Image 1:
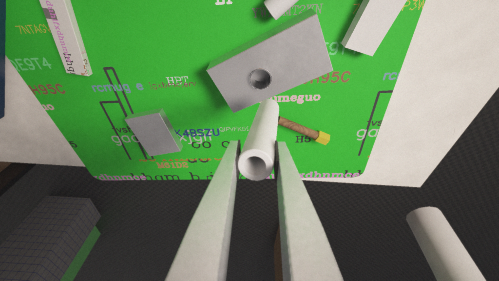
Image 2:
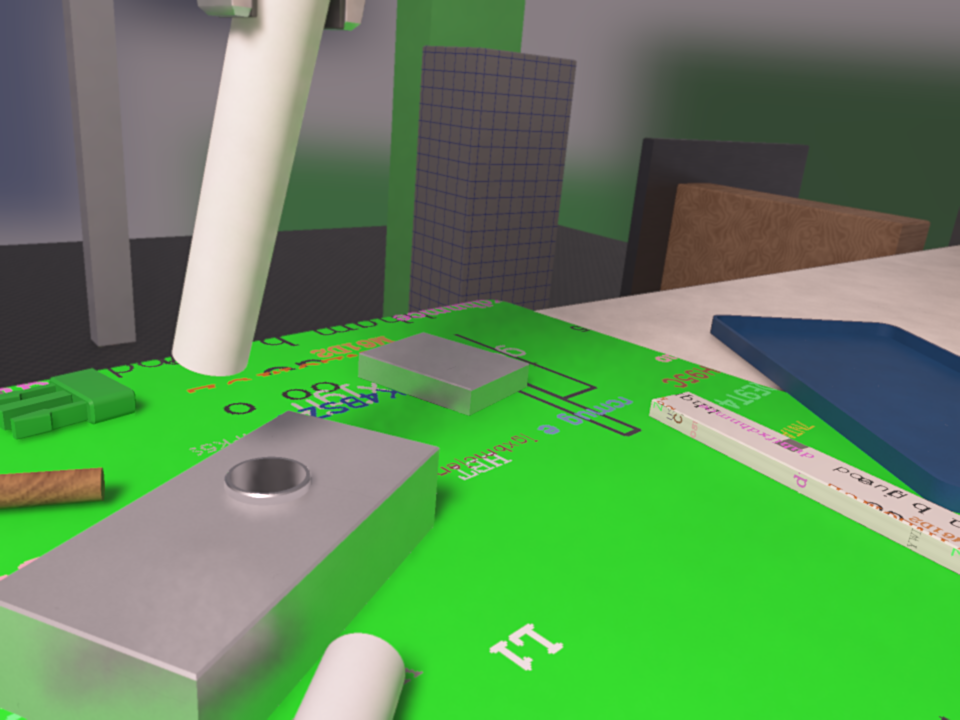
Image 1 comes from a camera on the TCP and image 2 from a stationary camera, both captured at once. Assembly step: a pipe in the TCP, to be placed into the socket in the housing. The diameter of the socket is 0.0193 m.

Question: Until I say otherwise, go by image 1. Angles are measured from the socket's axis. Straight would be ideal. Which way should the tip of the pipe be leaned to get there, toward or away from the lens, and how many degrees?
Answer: Toward the lens, 14.0°
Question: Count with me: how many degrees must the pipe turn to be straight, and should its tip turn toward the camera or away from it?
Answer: 14.0 degrees, toward the camera.
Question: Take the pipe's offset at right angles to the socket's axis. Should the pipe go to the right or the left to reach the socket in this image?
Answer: The left
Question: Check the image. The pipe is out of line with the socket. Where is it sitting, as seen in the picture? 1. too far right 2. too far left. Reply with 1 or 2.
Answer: 1
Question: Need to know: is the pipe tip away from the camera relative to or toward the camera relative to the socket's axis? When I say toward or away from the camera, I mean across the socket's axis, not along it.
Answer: Away
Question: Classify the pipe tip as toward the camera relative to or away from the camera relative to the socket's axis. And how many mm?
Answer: 15 mm away
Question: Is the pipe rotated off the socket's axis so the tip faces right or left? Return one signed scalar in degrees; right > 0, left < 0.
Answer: 5.2
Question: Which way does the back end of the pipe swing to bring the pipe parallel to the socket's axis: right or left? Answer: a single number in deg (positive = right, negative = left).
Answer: 5.2
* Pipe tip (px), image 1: [268, 108]
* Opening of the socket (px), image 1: [260, 79]
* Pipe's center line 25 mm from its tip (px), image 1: [266, 117]
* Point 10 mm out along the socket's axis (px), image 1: [260, 83]
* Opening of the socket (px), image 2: [268, 474]
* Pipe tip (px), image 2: [210, 356]
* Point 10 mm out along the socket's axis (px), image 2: [268, 440]
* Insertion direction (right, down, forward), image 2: [-0.08, 0.94, 0.33]
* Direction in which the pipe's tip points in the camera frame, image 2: [-0.32, 0.85, 0.41]
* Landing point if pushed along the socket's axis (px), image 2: [213, 460]
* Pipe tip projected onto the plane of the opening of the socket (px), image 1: [268, 93]
